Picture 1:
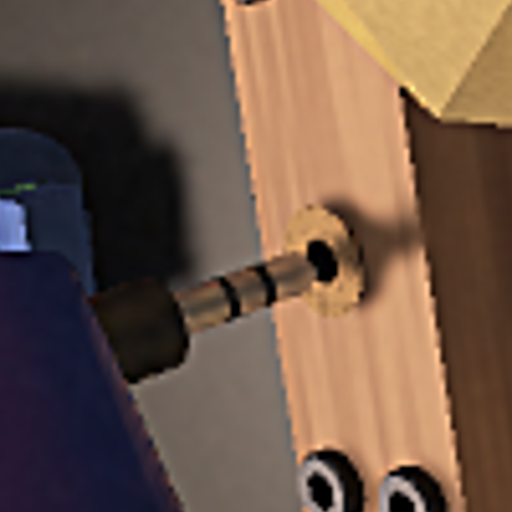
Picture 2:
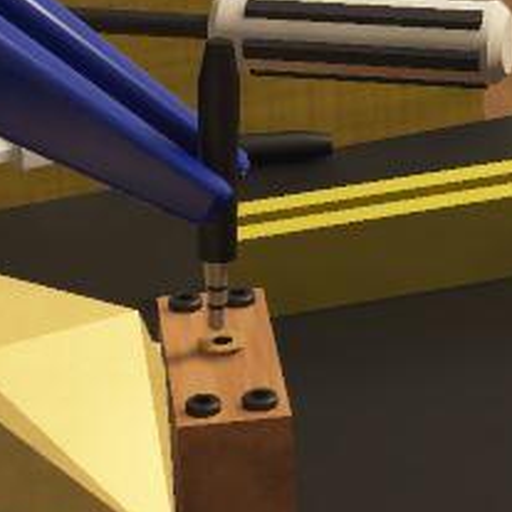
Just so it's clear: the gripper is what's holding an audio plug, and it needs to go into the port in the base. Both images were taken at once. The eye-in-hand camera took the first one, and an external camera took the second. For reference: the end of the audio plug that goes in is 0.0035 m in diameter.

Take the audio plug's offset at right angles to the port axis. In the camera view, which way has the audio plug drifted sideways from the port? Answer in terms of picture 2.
To the left
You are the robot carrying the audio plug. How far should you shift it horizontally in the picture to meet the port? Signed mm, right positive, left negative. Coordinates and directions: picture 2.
+1.0 mm
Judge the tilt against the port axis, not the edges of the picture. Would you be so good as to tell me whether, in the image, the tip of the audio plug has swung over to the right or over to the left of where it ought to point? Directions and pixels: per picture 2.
It has swung 4° over to the left.
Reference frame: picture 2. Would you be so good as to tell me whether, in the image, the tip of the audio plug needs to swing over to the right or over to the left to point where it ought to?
It needs to swing 4° over to the right.
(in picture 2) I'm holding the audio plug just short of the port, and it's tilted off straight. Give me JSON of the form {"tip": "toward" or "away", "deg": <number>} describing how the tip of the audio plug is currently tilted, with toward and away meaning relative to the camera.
{"tip": "toward", "deg": 4}
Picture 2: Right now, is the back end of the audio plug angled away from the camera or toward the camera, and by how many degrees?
Away from the camera, 4 degrees
